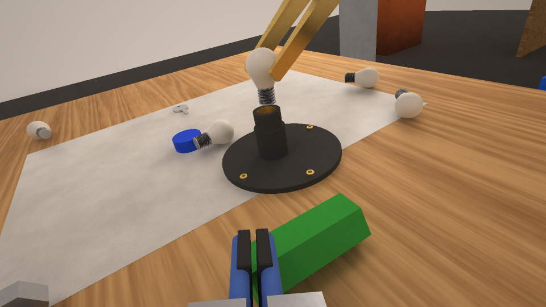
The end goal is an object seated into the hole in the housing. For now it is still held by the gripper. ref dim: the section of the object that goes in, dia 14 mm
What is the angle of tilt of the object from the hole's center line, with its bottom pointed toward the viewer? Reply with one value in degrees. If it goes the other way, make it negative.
2
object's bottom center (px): (267, 102)
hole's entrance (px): (266, 110)
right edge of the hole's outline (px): (275, 108)
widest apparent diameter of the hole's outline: 18 px
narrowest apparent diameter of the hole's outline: 7 px
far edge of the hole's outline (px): (265, 106)
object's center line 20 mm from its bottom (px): (264, 78)
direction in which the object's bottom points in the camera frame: [0.12, 0.86, 0.50]
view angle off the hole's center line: 68°
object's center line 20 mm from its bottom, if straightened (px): (263, 78)
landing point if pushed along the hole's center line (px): (269, 111)
